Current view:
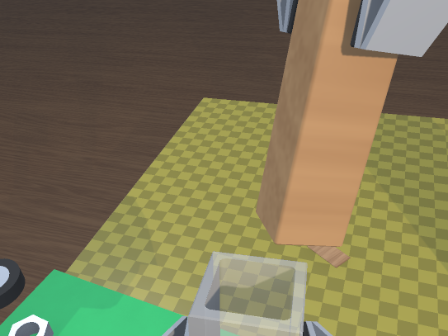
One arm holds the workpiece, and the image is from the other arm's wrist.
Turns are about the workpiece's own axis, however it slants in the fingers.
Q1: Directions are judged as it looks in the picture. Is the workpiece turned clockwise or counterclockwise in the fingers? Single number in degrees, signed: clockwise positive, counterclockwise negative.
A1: 14.0

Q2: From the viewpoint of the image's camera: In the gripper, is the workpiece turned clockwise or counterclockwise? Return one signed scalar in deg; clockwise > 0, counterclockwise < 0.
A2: 14.0

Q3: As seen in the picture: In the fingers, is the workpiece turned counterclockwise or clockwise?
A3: Clockwise

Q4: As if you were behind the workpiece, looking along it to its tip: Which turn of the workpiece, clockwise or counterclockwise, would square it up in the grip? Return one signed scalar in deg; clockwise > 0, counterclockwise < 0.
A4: -14.0
